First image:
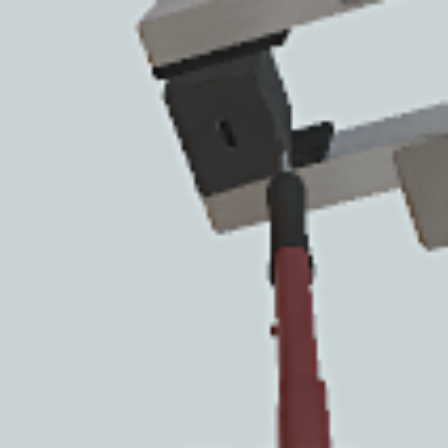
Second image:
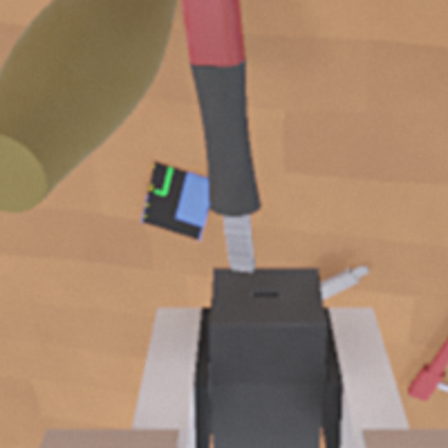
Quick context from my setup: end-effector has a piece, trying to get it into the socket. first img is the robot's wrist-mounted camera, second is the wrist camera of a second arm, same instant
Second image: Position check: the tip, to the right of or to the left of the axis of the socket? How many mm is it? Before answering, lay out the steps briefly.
Tip at x=242, y=269, socket at x=267, y=293
Gap along the axis ≈ 10.3 mm
Pushed straight in, it lands at x=242, y=326
Its miss has a component of 23.8 px to the left
Scale that way ≈ 6.62 px/mm
Offset = 23.8 / 6.62 = 3.6 mm
Final answer: left, 3.6 mm
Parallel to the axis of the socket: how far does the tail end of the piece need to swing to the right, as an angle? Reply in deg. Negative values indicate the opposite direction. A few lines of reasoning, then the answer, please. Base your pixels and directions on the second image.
Tip at x=242, y=269
30 mm back along its center line: x=218, y=71
If it were straight, that would be at x=242, y=70
The difference has a component of 23.5 px to the left
At about 8.05 px/mm, that's 23.5 / 8.05 = 2.9 mm
Its tail end leans asin(2.9 / 30) = 6° that way, so its tip points to the right
Final answer: 6
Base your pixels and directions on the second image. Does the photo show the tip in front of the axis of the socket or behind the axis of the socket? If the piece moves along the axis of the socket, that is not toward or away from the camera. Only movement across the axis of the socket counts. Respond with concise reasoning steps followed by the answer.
The second image: tip at x=242, y=269, socket at x=267, y=293
The first image: tip at x=284, y=163, socket at x=227, y=134
Let g be the gap along the axis, d the offset away from the second image's camera, and s the offset to the right in the second image
s ≈ -3.6 mm
In the second image it looks 3.3 mm out along the axis: 0.79 g + 0.62 d + 0.01 s = 3.3
In the first image it looks 8.5 mm across the axis (right is positive): -0.9 d - 0.43 s = 8.5
Solving: g = 10.3 mm, d = -7.7 mm
Final answer: in front
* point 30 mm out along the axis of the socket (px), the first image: x=218, y=206
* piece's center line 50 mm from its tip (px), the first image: x=296, y=353
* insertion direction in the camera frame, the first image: [0.02, -0.30, 0.95]
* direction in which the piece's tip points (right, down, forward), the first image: [0.00, -0.39, 0.92]
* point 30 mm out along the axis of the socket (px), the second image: x=269, y=119
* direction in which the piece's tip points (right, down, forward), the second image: [0.10, 0.91, 0.41]
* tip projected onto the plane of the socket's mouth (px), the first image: x=284, y=140
